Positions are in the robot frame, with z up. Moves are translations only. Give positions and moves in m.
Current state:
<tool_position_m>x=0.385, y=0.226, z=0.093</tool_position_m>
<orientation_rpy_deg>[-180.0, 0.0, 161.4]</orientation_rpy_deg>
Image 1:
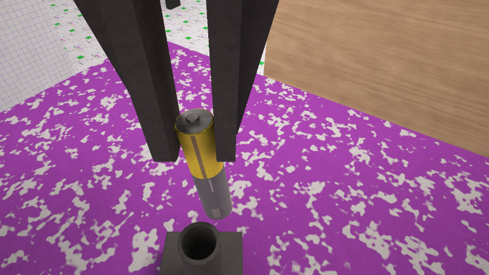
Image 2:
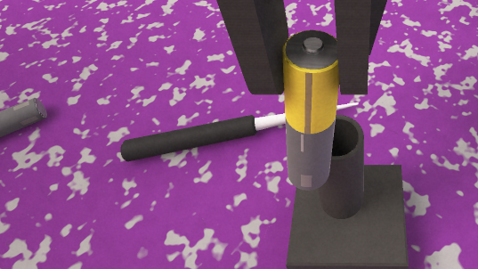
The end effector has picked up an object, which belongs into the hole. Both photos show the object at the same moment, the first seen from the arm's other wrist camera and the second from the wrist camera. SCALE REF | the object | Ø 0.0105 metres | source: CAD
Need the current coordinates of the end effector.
x=0.385, y=0.226, z=0.093
